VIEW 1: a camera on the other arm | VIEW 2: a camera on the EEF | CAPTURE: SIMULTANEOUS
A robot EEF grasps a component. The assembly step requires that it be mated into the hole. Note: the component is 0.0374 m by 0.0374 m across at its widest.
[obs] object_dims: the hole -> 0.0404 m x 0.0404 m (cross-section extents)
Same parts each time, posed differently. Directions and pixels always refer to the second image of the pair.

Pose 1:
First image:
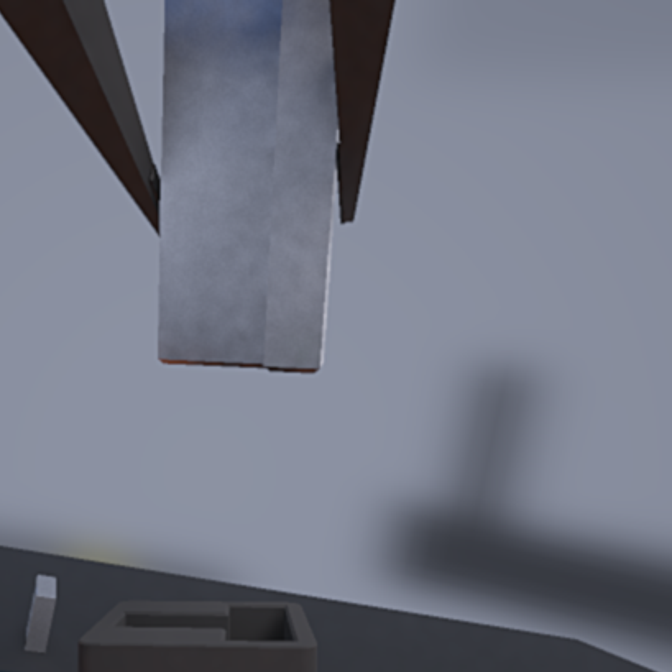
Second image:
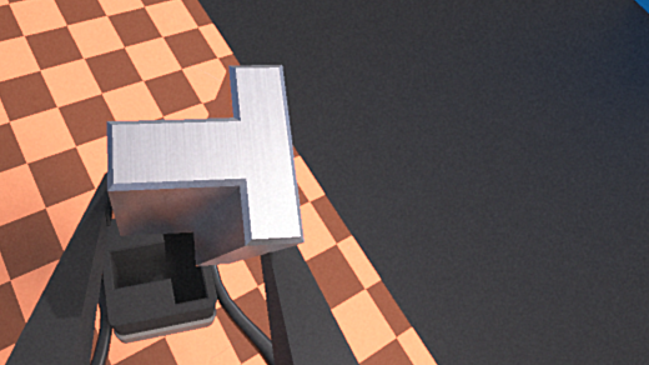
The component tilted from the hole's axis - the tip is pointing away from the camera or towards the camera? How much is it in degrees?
12° away

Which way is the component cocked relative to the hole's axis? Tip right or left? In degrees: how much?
4° left

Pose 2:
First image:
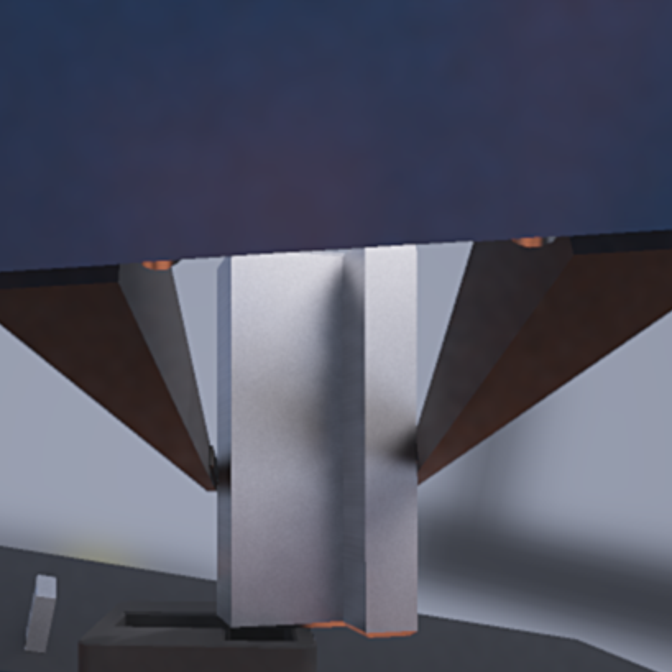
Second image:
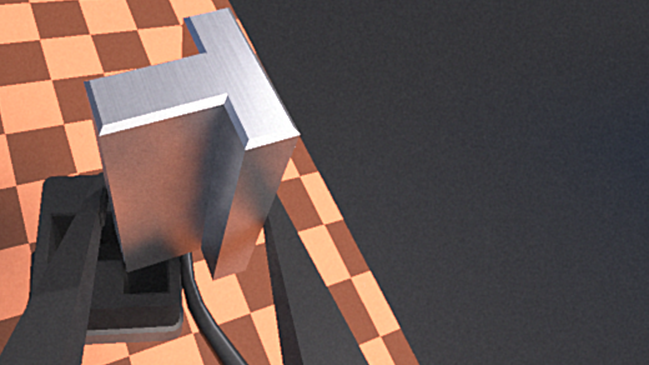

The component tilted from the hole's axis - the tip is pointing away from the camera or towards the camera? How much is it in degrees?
0°

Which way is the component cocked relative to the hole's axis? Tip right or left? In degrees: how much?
0°

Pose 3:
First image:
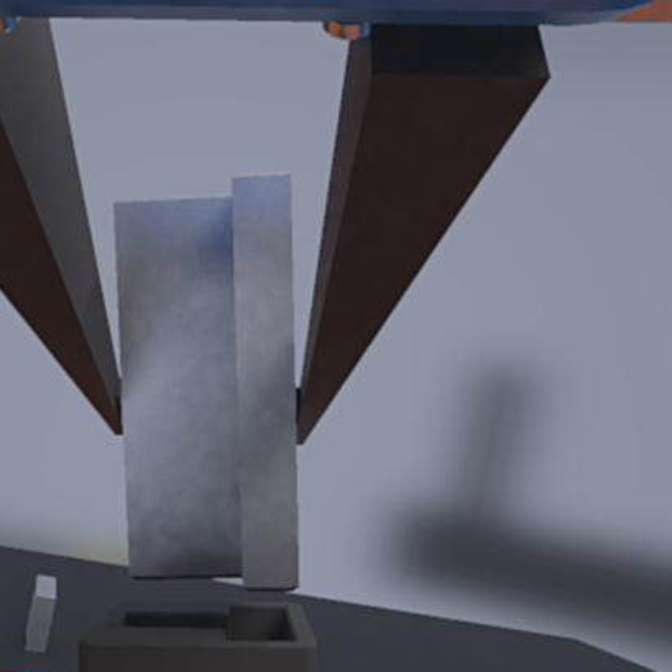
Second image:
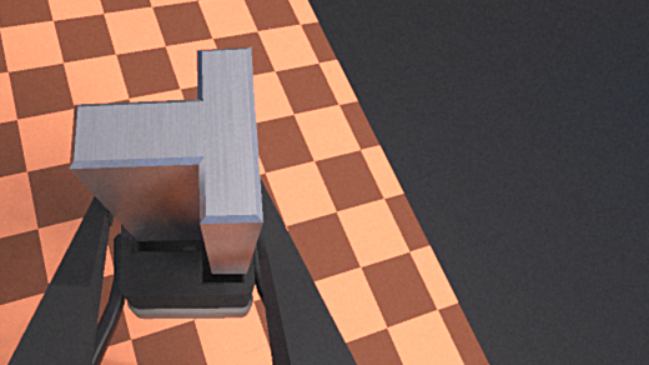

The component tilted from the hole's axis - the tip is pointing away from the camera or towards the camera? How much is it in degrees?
6° away

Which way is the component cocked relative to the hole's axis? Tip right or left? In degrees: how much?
2° right

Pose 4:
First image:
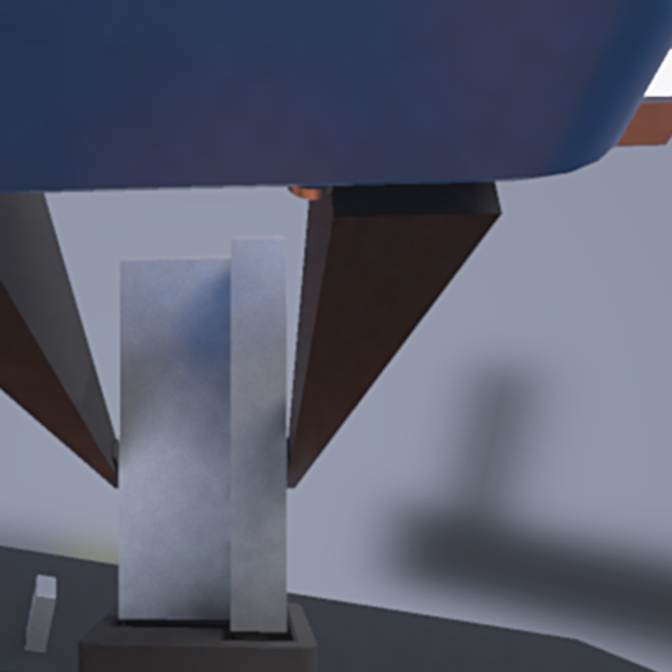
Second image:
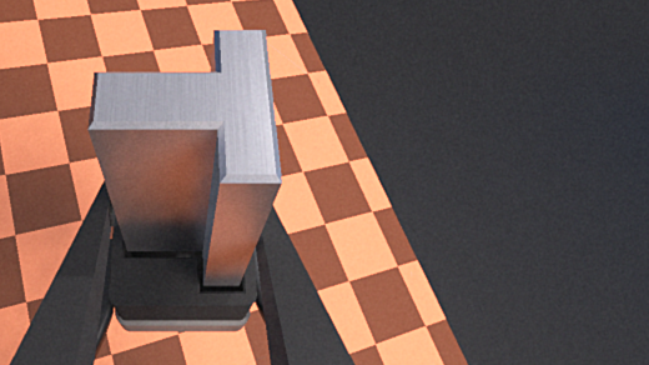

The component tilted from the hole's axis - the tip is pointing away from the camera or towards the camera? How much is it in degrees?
0°

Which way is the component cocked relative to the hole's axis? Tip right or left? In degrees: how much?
0°

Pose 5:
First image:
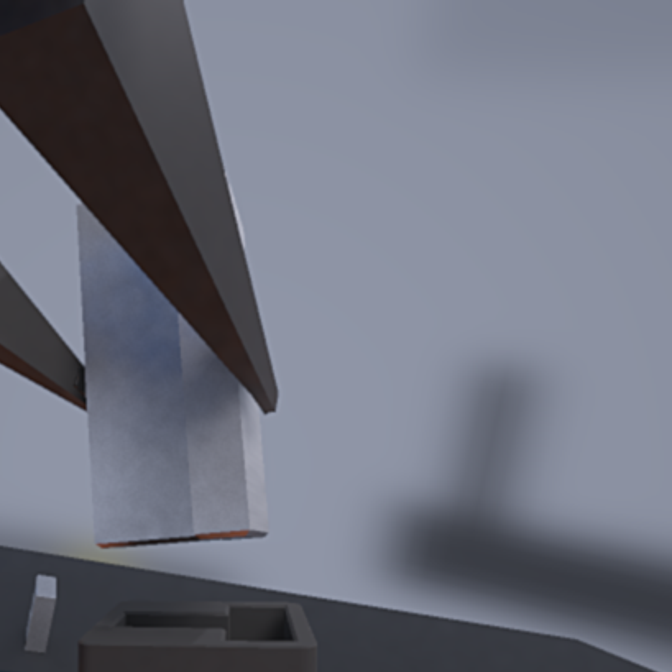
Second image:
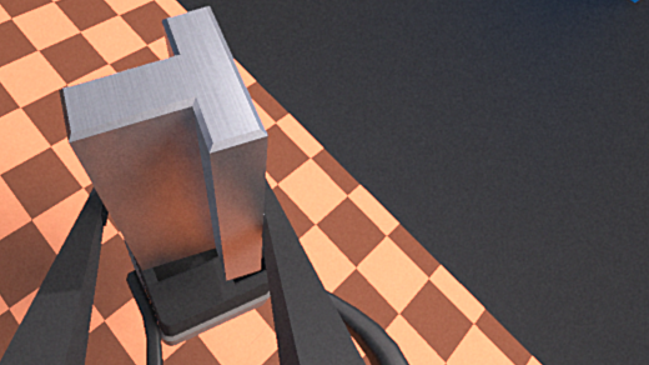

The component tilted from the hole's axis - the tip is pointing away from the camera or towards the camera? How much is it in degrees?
3° towards

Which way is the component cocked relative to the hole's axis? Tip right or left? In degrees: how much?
7° right

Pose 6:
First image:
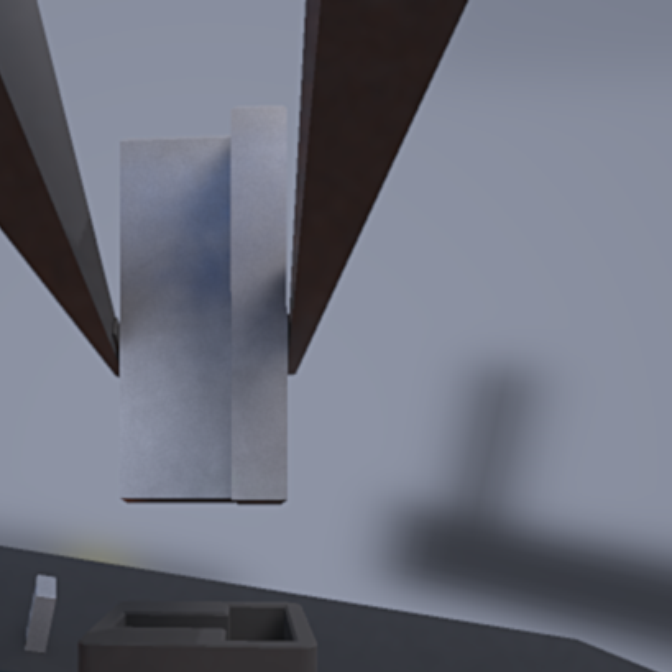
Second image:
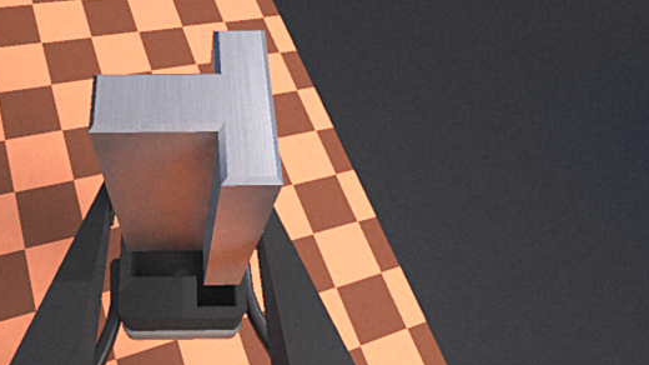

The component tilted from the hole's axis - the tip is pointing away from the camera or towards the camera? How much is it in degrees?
0°

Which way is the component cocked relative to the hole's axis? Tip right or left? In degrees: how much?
0°
